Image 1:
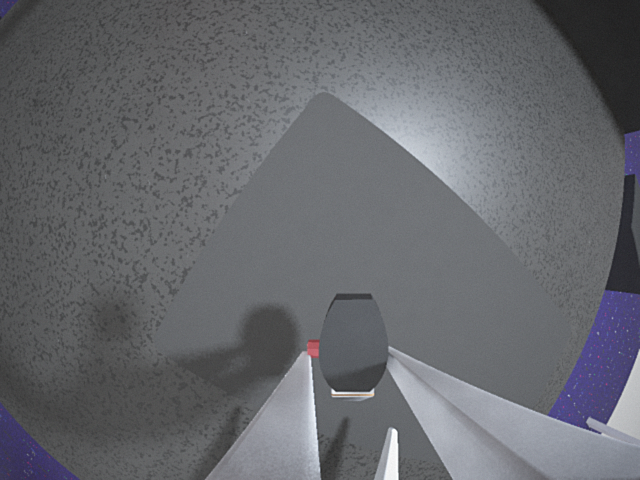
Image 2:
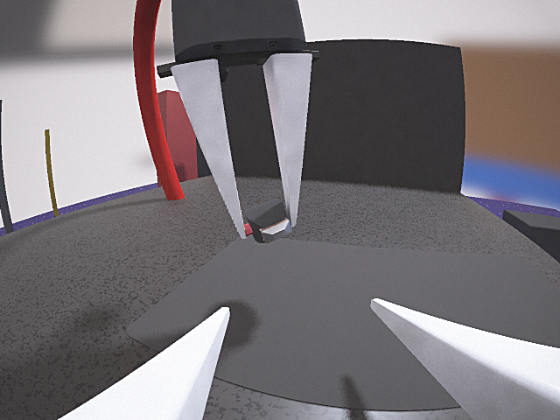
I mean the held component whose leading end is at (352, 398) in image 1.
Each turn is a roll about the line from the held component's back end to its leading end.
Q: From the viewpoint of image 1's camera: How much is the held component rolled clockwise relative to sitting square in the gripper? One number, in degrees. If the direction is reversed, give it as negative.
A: 10
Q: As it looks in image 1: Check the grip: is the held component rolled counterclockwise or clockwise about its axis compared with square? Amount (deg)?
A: 10° clockwise
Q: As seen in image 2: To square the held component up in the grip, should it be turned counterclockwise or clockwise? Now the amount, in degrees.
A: 10° clockwise
